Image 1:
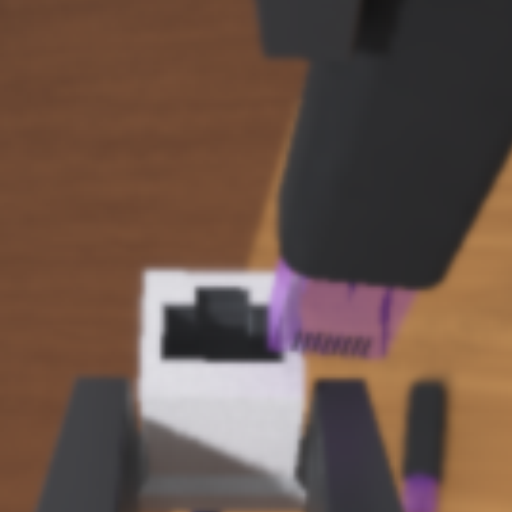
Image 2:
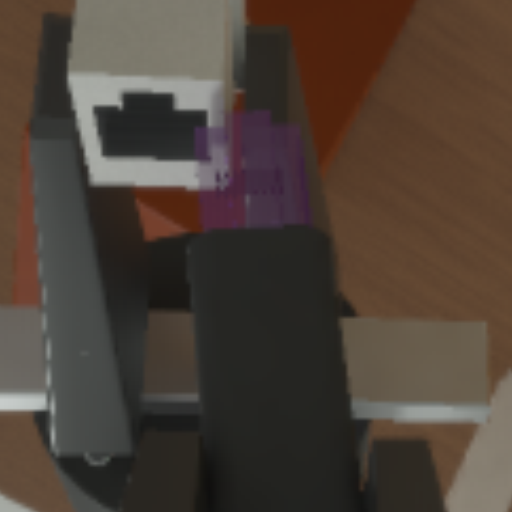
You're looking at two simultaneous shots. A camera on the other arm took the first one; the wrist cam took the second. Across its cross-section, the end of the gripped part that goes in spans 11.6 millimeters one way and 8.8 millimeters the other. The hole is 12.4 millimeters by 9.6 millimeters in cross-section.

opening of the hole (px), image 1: (222, 332)
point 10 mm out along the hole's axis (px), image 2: (147, 204)
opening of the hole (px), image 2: (153, 134)
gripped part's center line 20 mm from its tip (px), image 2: (263, 298)
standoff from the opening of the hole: 1.0 mm
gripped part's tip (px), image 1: (325, 328)

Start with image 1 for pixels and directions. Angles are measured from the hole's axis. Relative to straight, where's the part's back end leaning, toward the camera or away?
It's leaning toward the camera.
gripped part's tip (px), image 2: (247, 146)

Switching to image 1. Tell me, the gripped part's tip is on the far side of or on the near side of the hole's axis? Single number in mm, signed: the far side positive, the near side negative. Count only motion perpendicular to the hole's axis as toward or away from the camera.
+0.9

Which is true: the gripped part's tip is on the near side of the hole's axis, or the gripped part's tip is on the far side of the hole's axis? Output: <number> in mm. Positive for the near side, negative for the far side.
-0.9
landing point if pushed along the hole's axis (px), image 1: (325, 334)

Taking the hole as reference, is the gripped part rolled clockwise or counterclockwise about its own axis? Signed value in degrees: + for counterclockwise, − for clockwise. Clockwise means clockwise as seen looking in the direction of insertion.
-1

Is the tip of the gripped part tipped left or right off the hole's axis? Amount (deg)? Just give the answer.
7° left
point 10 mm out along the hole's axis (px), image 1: (222, 266)

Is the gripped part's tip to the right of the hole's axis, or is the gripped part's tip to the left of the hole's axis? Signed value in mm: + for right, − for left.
+10.5
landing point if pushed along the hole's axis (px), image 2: (247, 139)
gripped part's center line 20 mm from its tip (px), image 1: (376, 195)

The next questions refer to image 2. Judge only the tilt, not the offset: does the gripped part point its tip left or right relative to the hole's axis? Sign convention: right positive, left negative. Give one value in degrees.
-7

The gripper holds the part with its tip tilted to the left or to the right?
The tip is tilted to the left.
